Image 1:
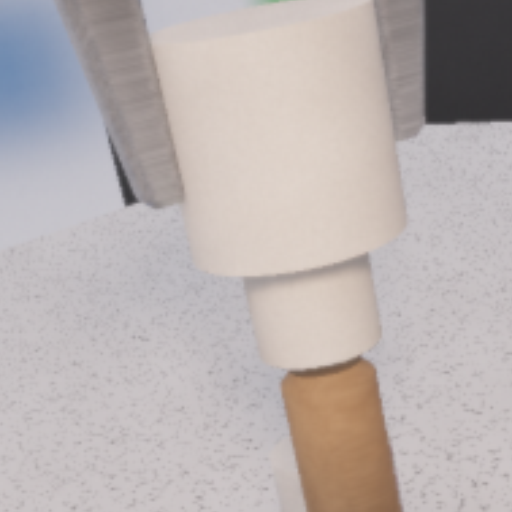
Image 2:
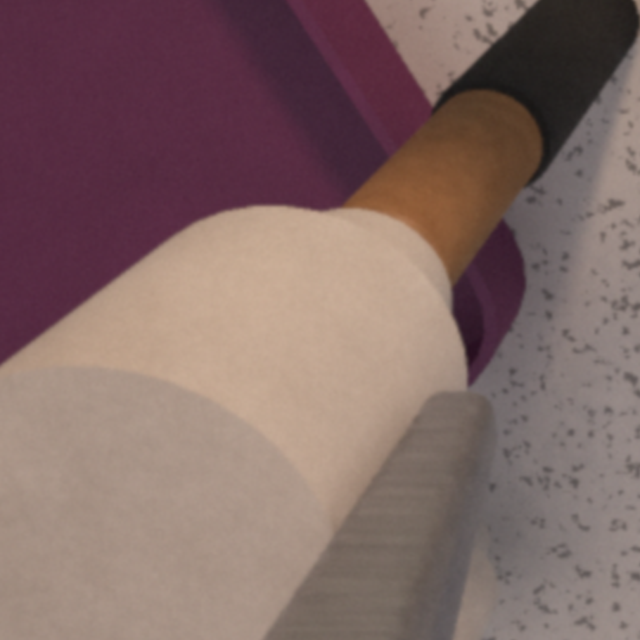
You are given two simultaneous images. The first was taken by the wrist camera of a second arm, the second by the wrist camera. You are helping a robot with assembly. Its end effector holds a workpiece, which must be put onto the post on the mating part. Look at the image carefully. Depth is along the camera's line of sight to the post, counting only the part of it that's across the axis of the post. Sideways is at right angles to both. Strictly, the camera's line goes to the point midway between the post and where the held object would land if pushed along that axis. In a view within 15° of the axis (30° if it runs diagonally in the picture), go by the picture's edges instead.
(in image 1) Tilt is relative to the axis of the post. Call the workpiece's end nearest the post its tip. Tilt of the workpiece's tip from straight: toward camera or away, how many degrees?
Away, 2.7°

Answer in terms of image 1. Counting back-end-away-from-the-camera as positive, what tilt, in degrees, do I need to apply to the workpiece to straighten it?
2.7 degrees

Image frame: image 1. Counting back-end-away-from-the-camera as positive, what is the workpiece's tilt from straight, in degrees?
-2.7 degrees
